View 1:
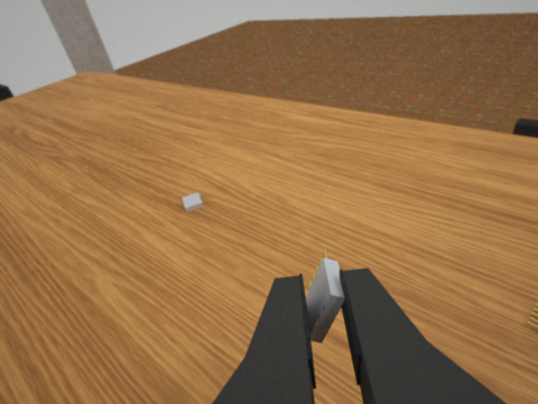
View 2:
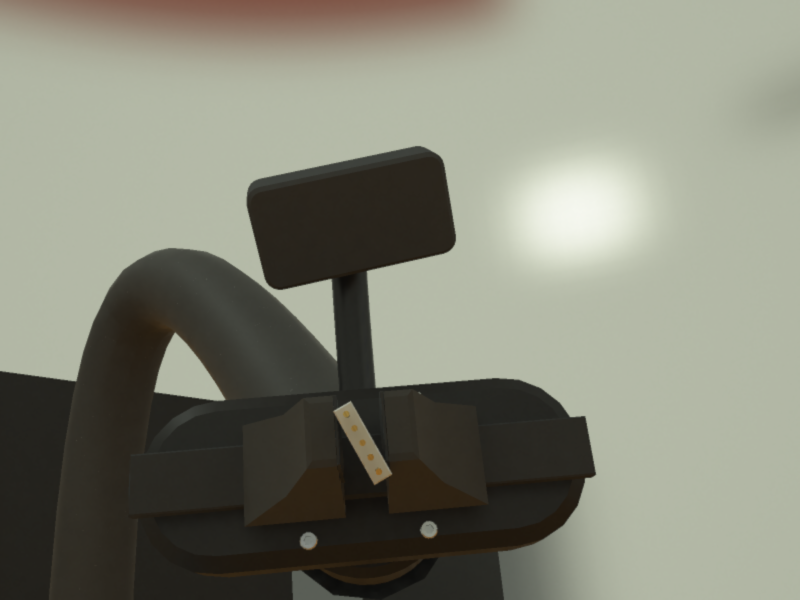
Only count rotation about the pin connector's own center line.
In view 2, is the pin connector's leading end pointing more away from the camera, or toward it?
toward
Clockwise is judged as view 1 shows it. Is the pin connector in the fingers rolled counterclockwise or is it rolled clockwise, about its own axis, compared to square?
clockwise
